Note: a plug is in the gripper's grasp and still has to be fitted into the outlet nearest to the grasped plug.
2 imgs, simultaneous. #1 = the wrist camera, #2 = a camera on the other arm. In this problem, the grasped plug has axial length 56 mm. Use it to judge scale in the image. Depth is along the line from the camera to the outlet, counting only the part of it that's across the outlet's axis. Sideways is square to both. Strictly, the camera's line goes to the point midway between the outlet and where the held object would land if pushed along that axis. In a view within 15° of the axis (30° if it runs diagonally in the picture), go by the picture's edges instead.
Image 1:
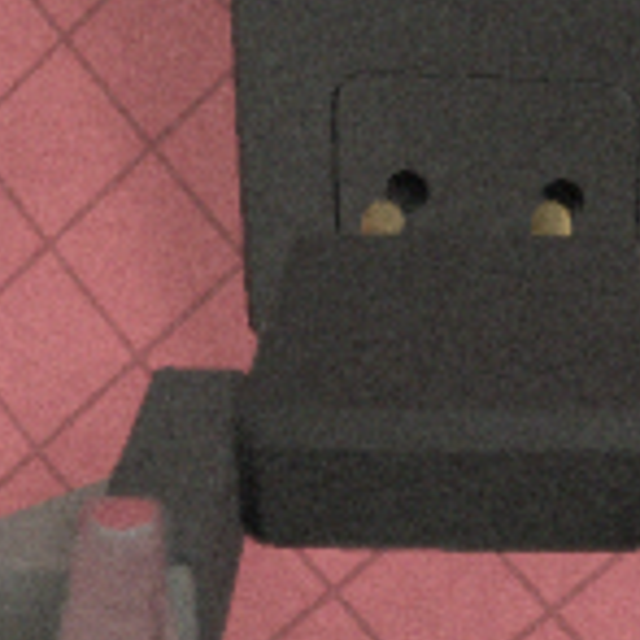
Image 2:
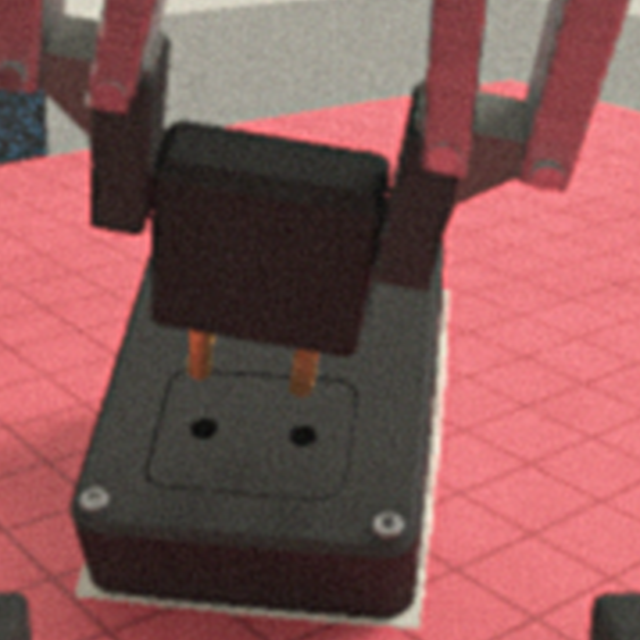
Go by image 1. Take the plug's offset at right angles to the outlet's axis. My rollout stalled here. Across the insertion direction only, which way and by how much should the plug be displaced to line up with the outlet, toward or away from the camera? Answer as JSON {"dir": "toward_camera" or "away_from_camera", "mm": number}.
{"dir": "away_from_camera", "mm": 1.8}
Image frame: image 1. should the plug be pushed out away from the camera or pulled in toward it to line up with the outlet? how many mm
pushed out away from the camera, 1.8 mm
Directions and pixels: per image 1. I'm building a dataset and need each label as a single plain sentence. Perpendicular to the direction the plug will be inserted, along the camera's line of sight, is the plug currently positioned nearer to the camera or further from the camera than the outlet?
It is positioned nearer to the camera.
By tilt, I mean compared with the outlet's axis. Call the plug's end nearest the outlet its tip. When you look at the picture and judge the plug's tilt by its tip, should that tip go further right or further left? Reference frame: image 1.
The tip should go further right.
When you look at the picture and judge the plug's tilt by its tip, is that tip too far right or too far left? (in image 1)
The tip is too far left.
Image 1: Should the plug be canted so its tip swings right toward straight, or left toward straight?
Right
